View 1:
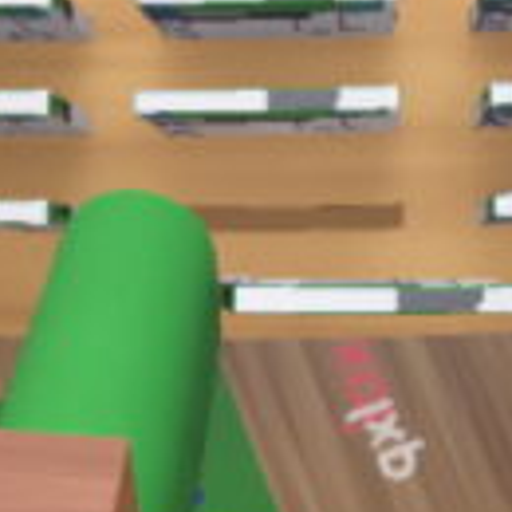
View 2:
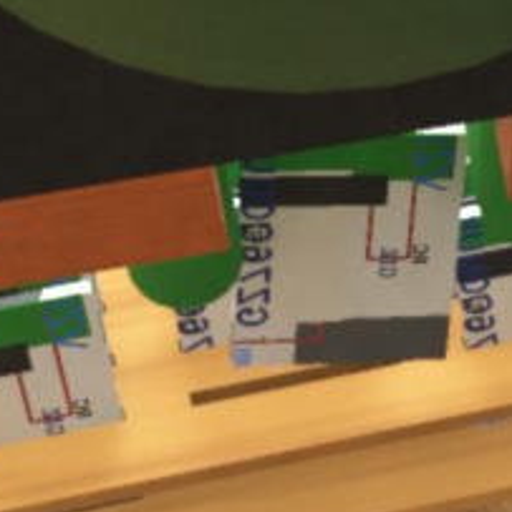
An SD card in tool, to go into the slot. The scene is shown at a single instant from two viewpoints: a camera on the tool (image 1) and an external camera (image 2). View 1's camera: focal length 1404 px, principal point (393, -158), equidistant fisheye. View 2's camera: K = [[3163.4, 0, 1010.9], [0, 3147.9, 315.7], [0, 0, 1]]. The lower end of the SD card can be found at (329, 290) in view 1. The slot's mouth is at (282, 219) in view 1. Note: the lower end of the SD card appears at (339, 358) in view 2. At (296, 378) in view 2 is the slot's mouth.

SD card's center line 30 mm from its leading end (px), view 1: (390, 299)
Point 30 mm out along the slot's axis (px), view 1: (258, 207)
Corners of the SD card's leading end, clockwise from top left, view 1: (204, 277), (451, 280), (451, 301), (204, 299)
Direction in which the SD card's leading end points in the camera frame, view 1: [-0.20, 0.29, 0.94]
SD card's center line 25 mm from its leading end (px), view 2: (352, 181)
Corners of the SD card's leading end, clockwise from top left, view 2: (230, 357), (443, 349), (446, 360), (232, 368)
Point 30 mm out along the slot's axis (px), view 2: (257, 174)
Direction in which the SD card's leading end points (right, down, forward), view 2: [-0.18, 0.79, 0.59]
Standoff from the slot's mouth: 7.7 mm
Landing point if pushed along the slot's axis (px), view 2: (348, 408)
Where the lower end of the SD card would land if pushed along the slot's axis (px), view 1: (332, 289)

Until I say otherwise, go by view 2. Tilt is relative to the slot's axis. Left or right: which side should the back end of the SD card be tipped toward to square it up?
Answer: Left

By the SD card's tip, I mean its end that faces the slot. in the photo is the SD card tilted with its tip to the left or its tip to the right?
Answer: left

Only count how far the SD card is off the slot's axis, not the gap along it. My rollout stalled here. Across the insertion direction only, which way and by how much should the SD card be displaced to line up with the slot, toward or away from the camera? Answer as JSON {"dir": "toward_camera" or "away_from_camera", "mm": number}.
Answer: {"dir": "away_from_camera", "mm": 7.1}

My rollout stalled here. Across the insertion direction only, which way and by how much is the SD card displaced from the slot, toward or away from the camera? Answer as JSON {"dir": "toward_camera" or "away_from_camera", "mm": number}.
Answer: {"dir": "toward_camera", "mm": 7.1}

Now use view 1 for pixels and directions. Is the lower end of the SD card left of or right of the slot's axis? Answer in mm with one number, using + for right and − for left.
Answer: 5.0

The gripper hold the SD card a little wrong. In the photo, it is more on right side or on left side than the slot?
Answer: Right side
